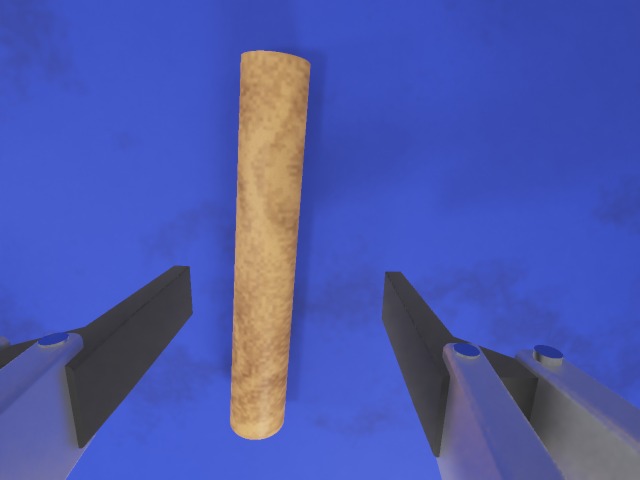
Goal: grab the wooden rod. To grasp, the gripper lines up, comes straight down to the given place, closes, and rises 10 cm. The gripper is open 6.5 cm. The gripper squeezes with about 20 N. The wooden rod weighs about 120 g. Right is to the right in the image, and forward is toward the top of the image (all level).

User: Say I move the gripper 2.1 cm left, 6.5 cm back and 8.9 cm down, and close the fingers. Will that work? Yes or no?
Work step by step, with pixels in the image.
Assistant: Open fingertips: (218, 331) and (320, 334)
Their height above the table: 1.1 cm
Way in: clear.
The fingers overlap it by 2.4 cm from their tips.
Width at the pads: 3.5 cm
Once gripped, the pads press on it head-on.
Weight: about 120 g
Center of mass: (265, 262), 4.8 cm horizontally from the middle of where it's gripped
The pads can hold that.
Answer: Yes
